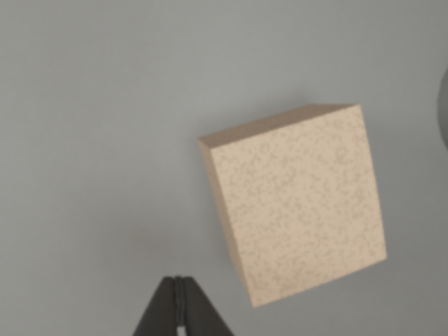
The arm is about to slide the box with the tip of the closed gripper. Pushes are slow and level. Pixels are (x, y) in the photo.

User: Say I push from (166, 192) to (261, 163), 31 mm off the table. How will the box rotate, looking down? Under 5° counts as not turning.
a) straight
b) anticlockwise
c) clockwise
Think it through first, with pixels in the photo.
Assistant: In the photo, it goes mostly right.
The center of mass is at (288, 194).
The push's line passes above the center of mass.
Pushing right, above the center of mass, turns it clockwise.
Answer: c
